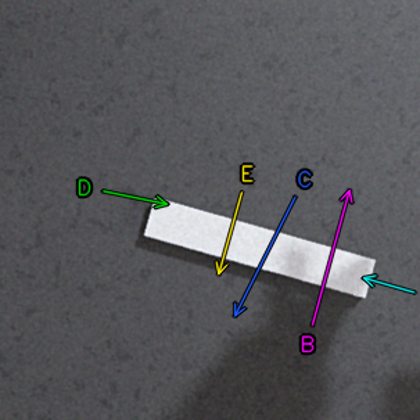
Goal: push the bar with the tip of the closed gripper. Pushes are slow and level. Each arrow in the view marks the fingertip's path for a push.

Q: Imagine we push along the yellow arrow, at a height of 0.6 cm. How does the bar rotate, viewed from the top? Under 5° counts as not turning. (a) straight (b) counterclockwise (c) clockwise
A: b
